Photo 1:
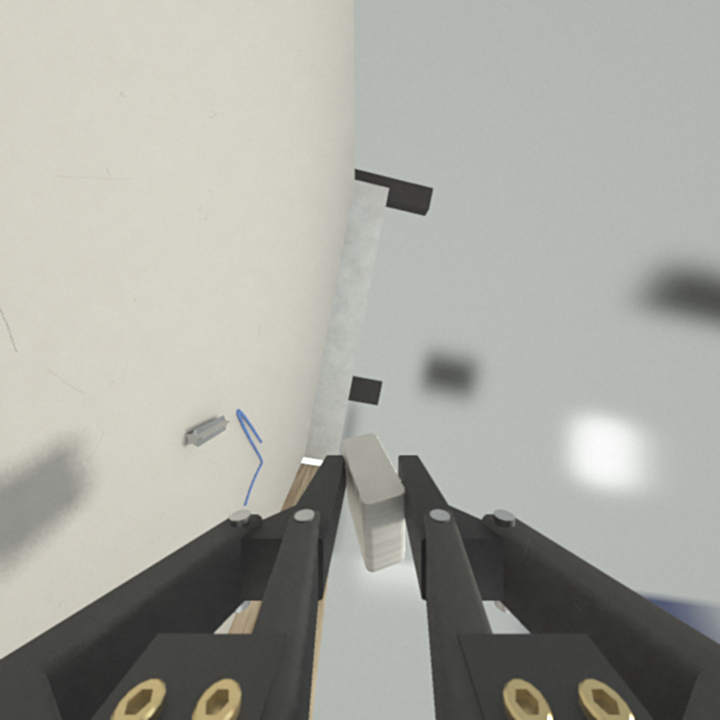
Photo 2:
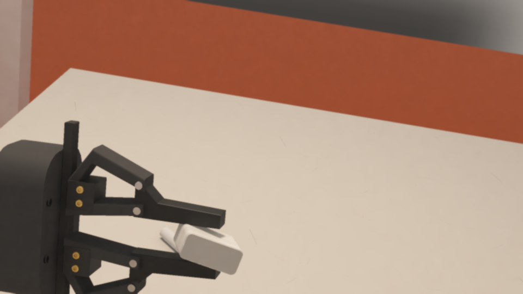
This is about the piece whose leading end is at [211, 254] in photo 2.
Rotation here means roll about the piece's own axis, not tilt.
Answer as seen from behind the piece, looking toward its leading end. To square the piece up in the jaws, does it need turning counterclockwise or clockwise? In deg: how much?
18 deg clockwise
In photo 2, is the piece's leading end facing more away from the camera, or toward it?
Toward
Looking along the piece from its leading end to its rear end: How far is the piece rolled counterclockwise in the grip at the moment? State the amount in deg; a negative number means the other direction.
-18
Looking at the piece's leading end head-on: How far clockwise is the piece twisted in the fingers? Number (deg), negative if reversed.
18
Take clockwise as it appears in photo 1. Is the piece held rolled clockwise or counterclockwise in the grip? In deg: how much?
18 deg counterclockwise
